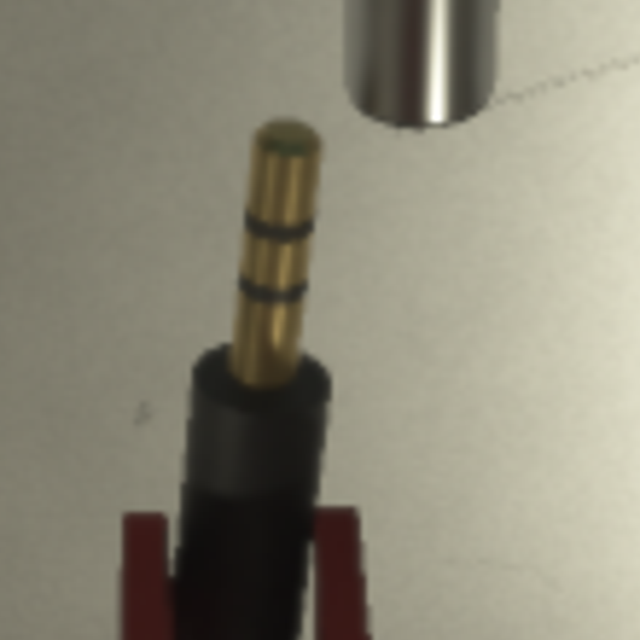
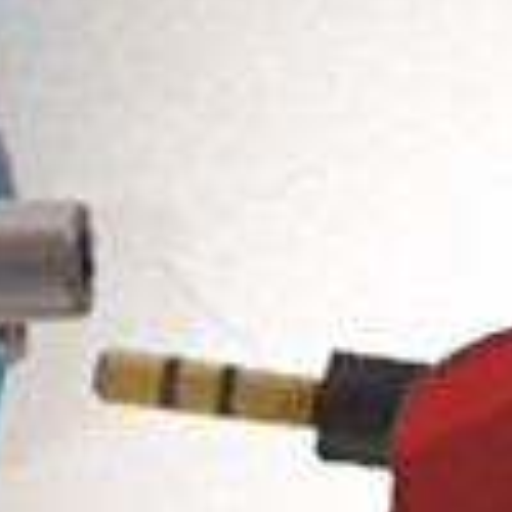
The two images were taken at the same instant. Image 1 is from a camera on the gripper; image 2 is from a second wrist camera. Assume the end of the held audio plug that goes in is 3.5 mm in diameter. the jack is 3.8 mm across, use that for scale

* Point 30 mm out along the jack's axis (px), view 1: x=409, y=547
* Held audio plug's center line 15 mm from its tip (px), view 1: x=260, y=394
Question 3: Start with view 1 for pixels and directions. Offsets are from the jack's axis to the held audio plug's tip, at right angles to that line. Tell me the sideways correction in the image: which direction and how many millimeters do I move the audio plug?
Right, 6 mm
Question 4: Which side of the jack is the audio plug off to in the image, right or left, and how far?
Left, 6 mm
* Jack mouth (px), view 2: x=84, y=260
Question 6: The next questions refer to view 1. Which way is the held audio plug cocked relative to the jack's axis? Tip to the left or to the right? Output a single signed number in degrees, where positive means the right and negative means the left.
6
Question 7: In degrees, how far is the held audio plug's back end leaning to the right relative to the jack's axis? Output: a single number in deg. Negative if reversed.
-6
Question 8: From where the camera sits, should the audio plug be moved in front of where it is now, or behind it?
behind
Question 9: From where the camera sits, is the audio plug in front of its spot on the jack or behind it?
in front
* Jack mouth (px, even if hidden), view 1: x=419, y=87
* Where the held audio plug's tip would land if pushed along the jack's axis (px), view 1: x=288, y=124
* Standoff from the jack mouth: 0 mm
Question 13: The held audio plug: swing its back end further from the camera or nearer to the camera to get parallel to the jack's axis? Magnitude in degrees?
7° further
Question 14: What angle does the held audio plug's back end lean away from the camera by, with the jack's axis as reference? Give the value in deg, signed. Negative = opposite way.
-7
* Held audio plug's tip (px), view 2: x=97, y=373
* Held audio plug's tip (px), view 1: x=289, y=130
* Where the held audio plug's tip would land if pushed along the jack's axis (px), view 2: x=92, y=373
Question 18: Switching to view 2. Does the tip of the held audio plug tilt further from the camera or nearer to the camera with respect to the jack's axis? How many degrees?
2° further
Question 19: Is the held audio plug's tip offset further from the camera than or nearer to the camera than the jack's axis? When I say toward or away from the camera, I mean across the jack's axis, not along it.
Further
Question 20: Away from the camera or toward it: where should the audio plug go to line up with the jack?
Toward it
